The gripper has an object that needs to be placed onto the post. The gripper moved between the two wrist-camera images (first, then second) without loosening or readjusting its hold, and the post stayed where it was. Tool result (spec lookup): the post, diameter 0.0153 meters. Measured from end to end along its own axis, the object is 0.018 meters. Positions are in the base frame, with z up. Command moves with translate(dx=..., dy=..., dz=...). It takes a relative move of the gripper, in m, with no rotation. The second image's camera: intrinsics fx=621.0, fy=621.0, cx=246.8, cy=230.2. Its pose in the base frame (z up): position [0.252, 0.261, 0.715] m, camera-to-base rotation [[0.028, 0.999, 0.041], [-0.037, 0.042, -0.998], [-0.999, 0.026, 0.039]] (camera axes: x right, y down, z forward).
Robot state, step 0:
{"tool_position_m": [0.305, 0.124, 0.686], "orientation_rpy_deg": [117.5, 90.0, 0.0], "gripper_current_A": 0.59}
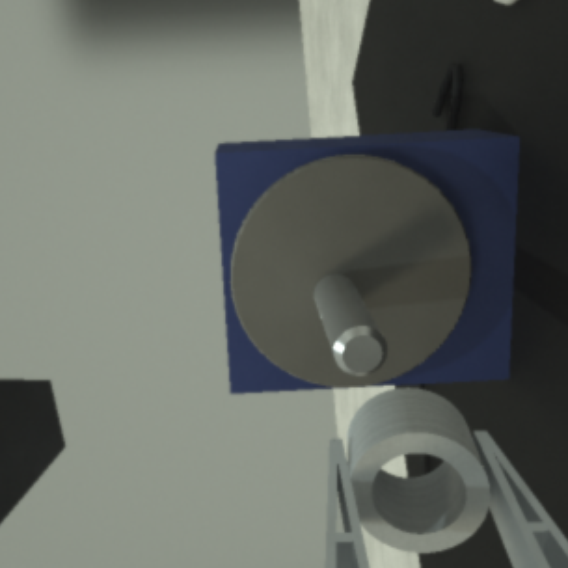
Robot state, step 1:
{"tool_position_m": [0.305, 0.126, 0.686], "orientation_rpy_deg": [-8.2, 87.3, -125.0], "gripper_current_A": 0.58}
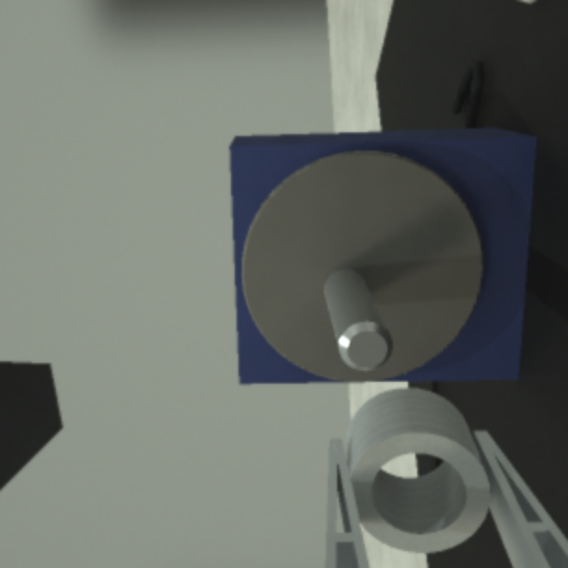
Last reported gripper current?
0.58 A
